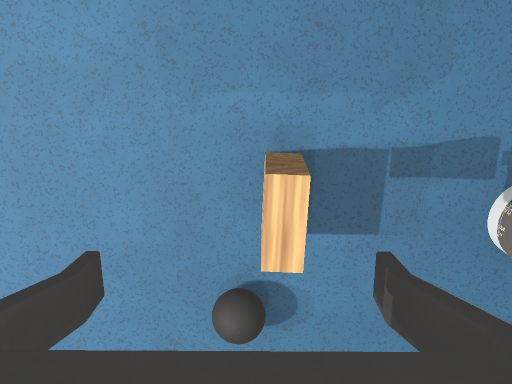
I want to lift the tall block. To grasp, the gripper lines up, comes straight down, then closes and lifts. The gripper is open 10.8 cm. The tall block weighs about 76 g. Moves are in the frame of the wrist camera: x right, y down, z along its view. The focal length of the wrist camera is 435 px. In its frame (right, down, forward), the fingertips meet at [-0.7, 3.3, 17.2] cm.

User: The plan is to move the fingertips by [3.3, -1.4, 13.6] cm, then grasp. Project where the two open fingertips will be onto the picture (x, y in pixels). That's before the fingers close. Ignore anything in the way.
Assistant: [216, 218] and [368, 218]

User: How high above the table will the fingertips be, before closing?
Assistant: 3.8 cm

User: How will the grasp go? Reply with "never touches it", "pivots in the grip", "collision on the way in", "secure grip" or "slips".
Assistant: secure grip

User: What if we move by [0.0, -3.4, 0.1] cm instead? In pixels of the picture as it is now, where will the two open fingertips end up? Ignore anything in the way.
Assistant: [102, 188] and [374, 188]

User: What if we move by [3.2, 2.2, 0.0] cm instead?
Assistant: [182, 329] and [455, 330]

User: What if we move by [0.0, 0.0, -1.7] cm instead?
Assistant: [85, 283] and [387, 284]

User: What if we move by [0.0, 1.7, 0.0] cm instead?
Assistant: [102, 316] and [374, 317]

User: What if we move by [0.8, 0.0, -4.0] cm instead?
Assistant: [82, 299] and [437, 300]

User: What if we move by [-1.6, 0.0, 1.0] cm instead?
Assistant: [73, 269] and [330, 270]

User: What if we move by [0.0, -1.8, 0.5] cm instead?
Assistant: [106, 227] and [371, 227]

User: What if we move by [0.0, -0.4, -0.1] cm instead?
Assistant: [100, 265] and [375, 266]
